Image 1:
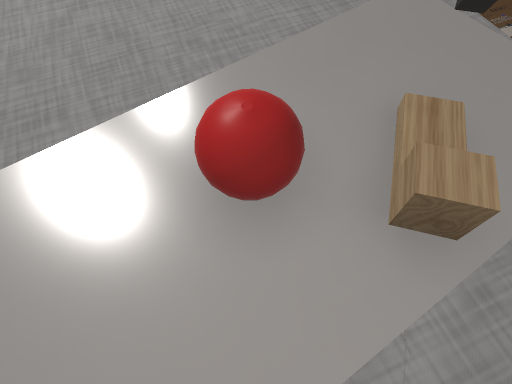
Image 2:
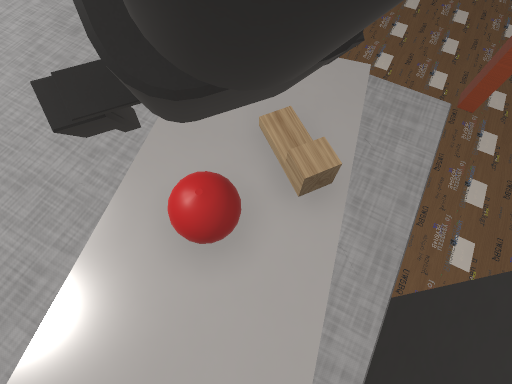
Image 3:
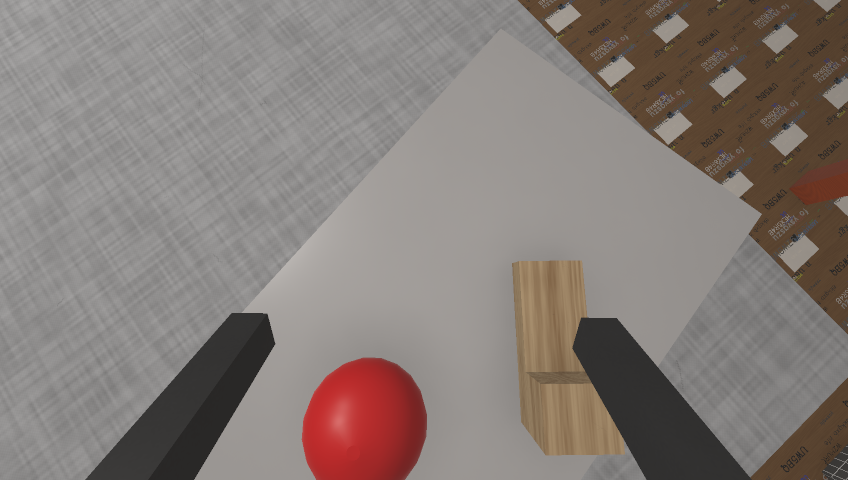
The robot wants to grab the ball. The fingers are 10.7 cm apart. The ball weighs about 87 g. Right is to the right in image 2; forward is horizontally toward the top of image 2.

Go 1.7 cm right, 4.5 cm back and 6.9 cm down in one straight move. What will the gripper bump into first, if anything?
The ball
